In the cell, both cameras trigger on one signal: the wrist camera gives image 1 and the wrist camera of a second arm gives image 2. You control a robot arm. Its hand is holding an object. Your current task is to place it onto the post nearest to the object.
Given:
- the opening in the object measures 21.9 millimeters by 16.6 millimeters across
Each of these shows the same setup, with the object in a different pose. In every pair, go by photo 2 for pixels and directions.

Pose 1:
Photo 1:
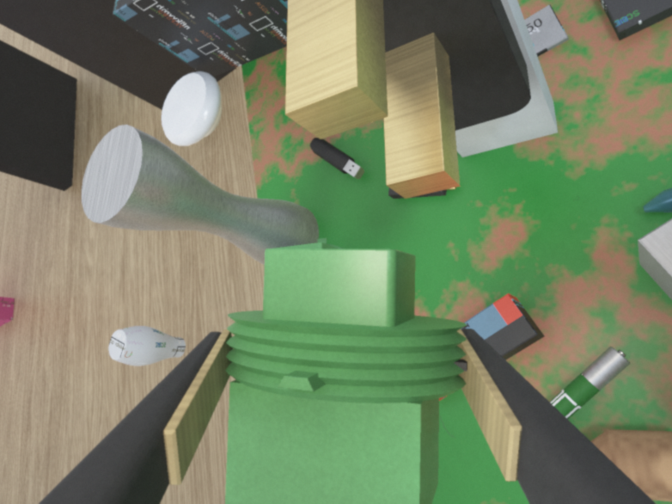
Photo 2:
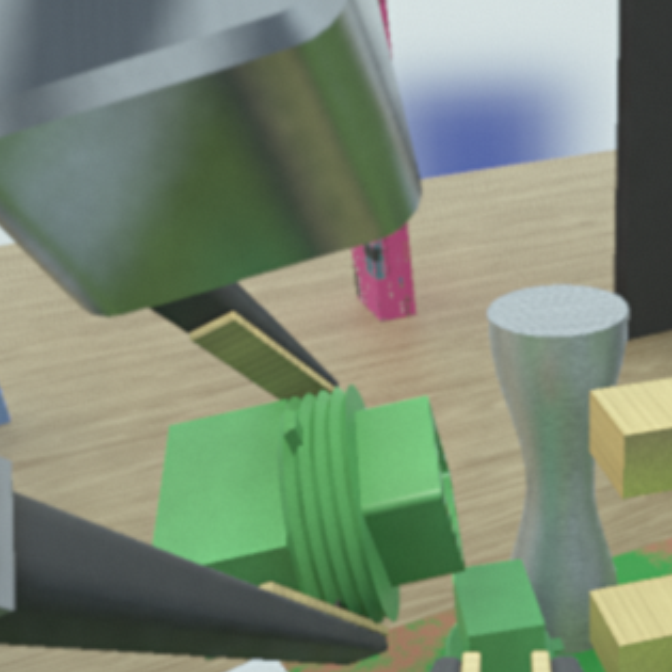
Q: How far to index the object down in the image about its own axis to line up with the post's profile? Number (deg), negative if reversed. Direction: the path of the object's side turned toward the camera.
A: -14
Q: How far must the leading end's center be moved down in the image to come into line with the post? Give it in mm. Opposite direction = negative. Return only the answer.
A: -2.5
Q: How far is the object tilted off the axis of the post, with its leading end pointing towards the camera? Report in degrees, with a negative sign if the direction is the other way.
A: 11
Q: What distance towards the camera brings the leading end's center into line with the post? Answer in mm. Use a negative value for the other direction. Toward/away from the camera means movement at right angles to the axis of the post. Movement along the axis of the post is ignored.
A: 2.1
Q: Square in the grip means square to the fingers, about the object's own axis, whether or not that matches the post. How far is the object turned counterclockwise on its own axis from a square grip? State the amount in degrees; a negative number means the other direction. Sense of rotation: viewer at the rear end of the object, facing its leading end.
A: 19
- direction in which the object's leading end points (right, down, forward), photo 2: [0.98, -0.22, -0.01]

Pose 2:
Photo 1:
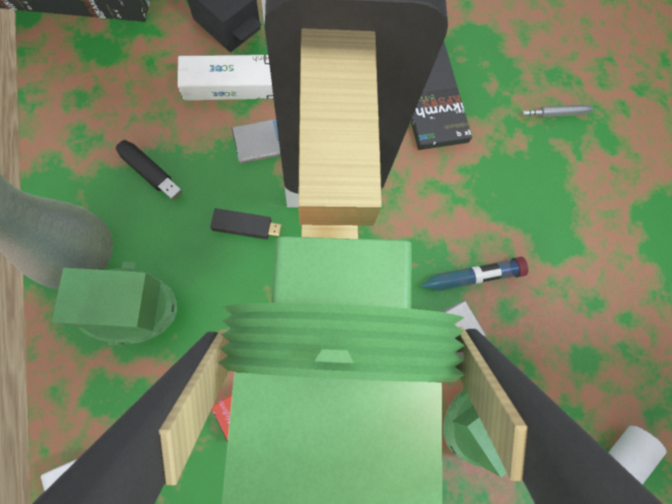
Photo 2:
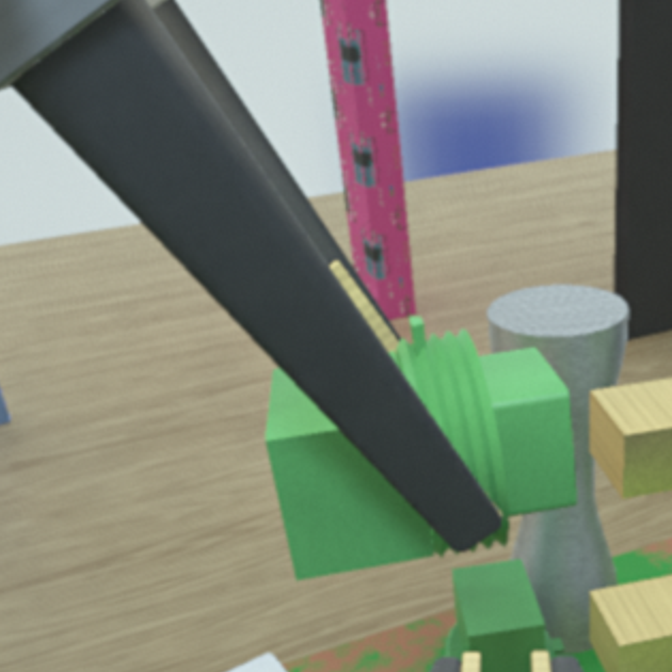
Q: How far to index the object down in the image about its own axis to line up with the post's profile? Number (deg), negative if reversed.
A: 7
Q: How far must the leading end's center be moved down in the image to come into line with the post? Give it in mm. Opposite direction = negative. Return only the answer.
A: 5.6
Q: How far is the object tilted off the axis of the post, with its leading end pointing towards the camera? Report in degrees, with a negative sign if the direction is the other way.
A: 4
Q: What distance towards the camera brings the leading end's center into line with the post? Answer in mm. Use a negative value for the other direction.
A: -4.4
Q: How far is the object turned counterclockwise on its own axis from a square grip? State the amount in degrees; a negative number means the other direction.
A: 3
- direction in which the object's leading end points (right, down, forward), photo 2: [0.98, -0.17, 0.12]

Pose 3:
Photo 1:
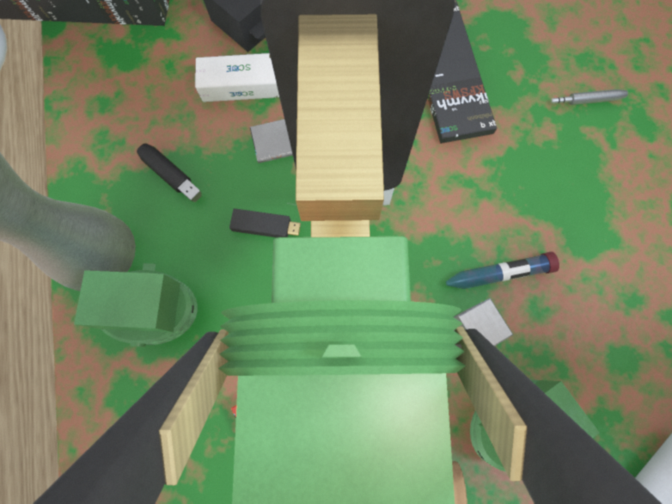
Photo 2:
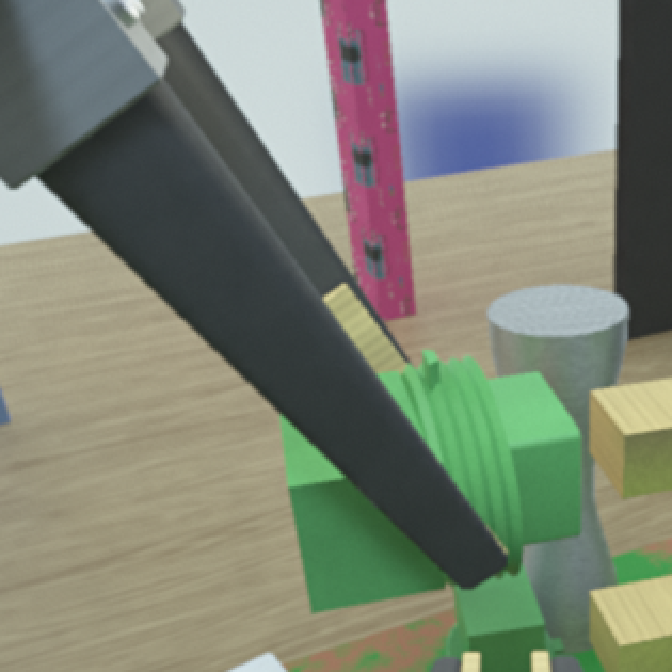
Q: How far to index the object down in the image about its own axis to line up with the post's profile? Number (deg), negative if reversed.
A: 0
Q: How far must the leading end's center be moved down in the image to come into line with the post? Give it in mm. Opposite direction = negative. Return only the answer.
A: 0.0
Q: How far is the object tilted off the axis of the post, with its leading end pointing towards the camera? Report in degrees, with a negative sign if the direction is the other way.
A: 0
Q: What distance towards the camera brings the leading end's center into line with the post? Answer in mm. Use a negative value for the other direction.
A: 0.0
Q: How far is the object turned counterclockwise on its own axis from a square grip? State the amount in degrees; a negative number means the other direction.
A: 0
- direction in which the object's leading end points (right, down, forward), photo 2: [0.97, -0.16, 0.19]

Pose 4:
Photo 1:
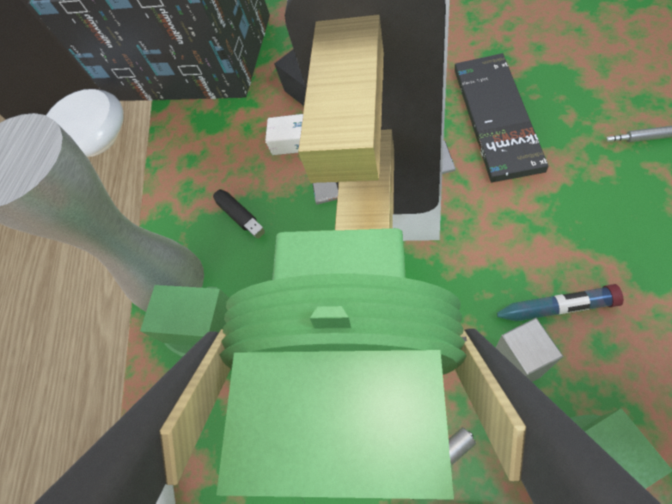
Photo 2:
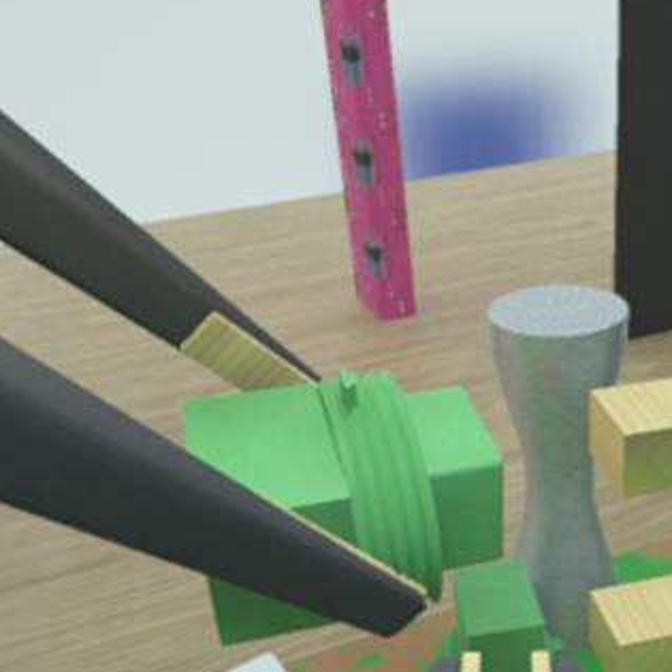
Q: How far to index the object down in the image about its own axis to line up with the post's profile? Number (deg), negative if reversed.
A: -4
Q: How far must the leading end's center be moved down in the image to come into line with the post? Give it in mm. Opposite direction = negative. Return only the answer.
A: -1.2
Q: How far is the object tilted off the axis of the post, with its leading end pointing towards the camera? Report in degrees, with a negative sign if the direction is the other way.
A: -4
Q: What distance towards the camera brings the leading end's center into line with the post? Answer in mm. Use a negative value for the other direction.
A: -2.3
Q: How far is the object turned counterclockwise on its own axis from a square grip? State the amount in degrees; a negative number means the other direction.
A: 5
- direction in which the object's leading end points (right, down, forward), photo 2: [0.95, -0.17, 0.25]
